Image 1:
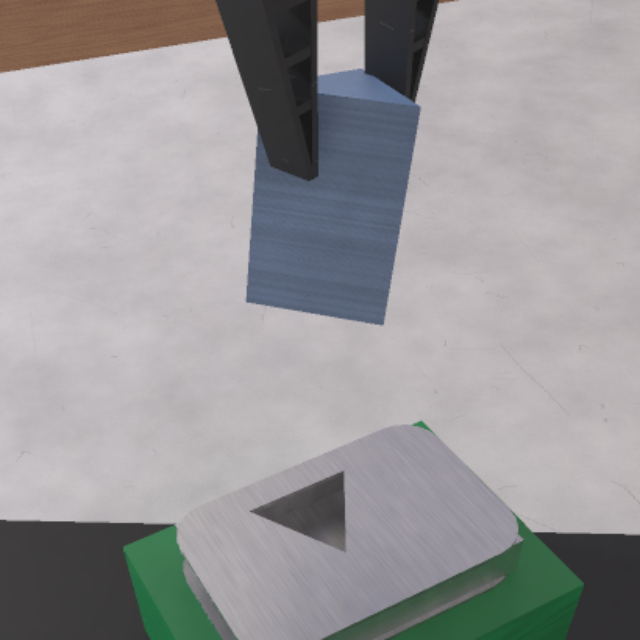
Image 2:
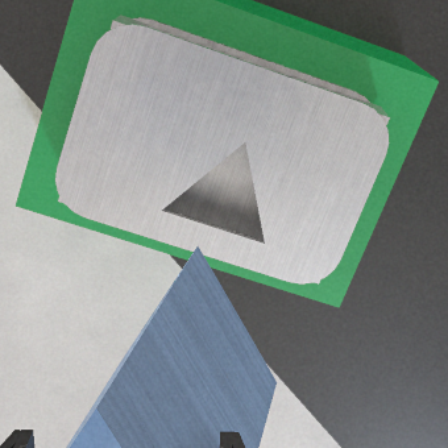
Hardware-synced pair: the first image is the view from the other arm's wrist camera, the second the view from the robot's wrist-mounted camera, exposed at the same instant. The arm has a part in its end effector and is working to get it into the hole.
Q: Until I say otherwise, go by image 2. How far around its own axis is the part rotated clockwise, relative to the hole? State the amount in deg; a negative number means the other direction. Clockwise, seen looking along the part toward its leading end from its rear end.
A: -18
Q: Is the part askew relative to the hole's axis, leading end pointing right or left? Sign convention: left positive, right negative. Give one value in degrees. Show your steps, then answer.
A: Leading end at [198, 330]
30 mm back along its center line: [155, 415]
If it were straight, that would be at [189, 414]
The difference has a component of 34.0 px left
At about 5.03 px/mm, that's 34.0 / 5.03 = 6.8 mm
Its rear end leans asin(6.8 / 30) = 13° that way, so its leading end points right
So: -13
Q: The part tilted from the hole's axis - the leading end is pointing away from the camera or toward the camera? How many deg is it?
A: Toward, 3°
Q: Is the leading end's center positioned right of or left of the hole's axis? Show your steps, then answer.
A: Leading end at [198, 330], hole at [223, 199]
Gap along the axis ≈ 87.6 mm
Pushed straight in, it lands at [211, 196]
Its miss has a component of 12.6 px left
Scale that way ≈ 2.76 px/mm
Offset = 12.6 / 2.76 = 4.6 mm
So: Left
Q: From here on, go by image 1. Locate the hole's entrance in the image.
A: [312, 510]
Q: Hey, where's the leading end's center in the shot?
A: [321, 298]
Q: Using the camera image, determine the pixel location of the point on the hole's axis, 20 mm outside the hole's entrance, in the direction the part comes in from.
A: [311, 471]
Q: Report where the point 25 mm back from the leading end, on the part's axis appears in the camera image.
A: [332, 210]
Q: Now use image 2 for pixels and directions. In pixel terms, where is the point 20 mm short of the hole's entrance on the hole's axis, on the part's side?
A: [222, 221]
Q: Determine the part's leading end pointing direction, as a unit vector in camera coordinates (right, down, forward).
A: [0.21, -0.30, 0.93]
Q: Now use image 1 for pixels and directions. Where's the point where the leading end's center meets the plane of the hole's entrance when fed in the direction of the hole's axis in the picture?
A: [323, 505]
